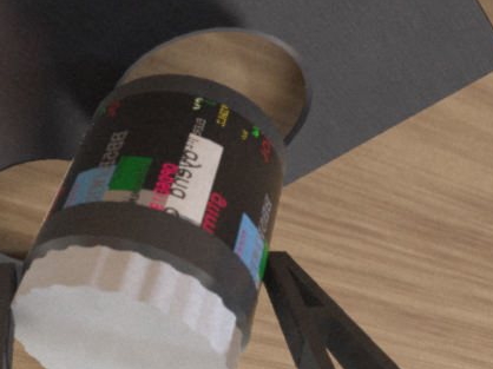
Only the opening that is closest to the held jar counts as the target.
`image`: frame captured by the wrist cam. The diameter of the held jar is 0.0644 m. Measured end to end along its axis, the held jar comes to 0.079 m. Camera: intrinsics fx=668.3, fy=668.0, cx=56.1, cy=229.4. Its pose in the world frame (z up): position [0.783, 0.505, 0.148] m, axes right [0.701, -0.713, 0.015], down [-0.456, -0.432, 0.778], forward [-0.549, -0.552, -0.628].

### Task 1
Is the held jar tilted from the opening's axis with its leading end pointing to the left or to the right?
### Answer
Right

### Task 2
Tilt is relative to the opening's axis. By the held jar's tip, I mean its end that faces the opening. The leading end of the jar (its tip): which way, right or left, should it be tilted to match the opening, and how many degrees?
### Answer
Left, 21°

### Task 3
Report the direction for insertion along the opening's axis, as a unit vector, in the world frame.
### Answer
[0.00, 0.00, -1.00]

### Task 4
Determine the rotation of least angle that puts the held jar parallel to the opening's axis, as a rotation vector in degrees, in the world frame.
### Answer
[13, 16, 0]

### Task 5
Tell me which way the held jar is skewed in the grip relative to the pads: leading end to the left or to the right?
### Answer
Right
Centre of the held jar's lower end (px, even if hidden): [185, 149]
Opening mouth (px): [207, 115]
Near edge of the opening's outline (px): [192, 37]
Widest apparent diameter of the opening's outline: 199 px
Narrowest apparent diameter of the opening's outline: 142 px
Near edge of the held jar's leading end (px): [170, 75]
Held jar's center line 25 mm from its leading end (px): [166, 205]
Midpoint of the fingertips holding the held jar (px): [138, 269]
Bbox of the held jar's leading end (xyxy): [98, 75, 280, 211]
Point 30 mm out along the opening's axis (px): [221, 178]
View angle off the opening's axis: 43°
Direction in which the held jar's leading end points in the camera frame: [0.34, -0.75, 0.56]
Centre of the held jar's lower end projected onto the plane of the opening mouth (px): [178, 115]
